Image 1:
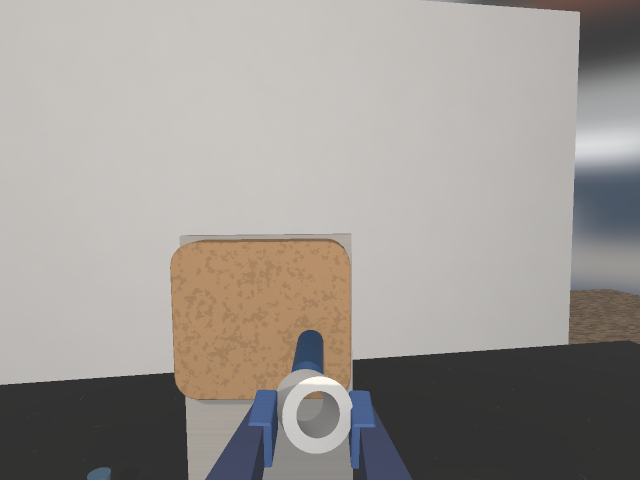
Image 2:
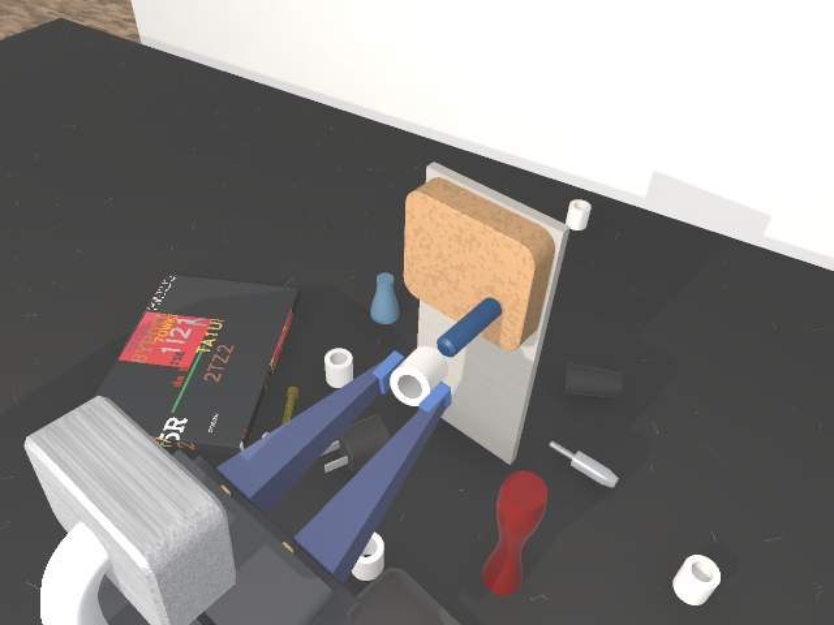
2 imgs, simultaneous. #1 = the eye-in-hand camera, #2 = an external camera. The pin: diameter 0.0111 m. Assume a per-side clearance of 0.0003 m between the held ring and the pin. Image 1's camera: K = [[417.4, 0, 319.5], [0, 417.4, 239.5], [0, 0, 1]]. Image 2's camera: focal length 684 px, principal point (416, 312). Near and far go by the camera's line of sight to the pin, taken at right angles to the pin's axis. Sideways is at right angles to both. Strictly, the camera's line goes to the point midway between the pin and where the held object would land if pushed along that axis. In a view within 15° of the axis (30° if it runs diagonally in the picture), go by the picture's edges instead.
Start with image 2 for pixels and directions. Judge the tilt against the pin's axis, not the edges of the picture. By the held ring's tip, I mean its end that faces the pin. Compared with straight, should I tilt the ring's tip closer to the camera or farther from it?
Closer to the camera.
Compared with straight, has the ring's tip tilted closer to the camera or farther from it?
Farther from the camera.
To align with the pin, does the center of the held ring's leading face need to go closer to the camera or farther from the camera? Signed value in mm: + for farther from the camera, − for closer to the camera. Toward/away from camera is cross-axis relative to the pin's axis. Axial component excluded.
-2.4
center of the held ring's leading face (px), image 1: (304, 401)
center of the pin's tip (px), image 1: (306, 379)
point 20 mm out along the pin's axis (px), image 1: (303, 408)
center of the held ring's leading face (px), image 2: (429, 365)
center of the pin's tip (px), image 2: (443, 349)
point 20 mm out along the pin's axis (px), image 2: (415, 373)
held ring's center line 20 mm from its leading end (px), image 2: (410, 386)
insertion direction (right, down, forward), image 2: [0.65, -0.51, 0.57]
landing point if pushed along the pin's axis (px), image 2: (443, 353)
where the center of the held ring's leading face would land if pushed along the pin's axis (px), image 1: (306, 387)
